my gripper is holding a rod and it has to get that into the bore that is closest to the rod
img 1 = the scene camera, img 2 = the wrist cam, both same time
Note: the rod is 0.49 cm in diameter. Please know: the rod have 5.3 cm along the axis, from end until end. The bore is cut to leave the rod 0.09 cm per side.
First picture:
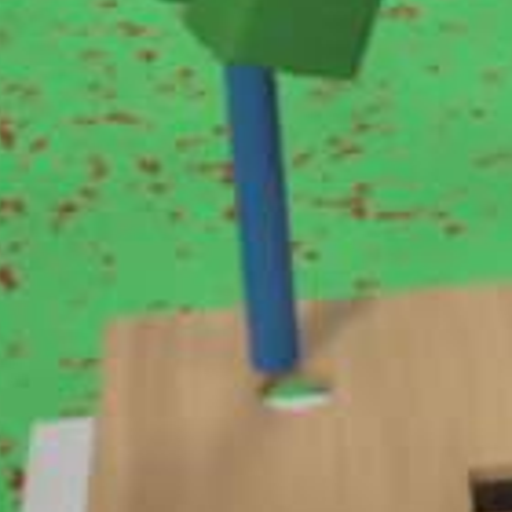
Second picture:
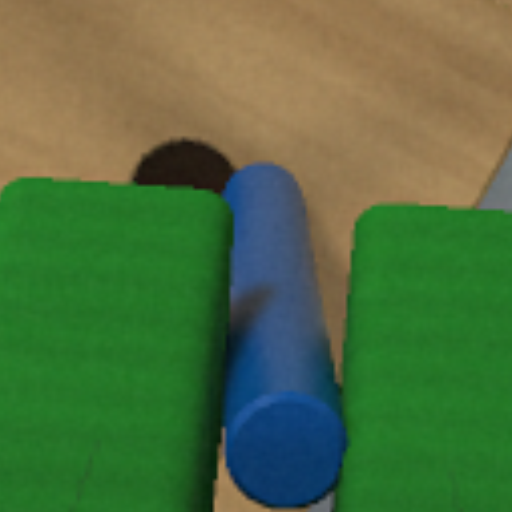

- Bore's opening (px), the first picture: (297, 387)
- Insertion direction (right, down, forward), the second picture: [0.07, -0.23, 0.97]
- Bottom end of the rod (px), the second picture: (262, 202)
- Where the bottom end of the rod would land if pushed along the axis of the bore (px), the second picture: (262, 201)
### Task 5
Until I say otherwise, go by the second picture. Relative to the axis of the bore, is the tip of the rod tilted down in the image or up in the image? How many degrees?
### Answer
1° up
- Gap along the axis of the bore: 0.3 mm
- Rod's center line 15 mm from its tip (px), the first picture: (262, 216)
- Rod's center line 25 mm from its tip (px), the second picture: (271, 295)
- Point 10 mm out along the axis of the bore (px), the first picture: (289, 292)
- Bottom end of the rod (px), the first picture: (275, 362)
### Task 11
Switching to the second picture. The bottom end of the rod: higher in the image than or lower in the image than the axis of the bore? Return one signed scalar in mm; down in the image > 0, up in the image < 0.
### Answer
+0.2
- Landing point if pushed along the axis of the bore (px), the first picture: (275, 365)
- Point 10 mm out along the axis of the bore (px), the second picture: (174, 227)
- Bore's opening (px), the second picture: (185, 198)
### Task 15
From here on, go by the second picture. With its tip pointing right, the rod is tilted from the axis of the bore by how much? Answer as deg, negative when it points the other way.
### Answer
-3
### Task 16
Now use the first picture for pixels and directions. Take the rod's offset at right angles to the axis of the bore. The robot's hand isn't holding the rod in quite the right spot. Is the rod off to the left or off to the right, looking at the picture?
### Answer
It's off to the left.
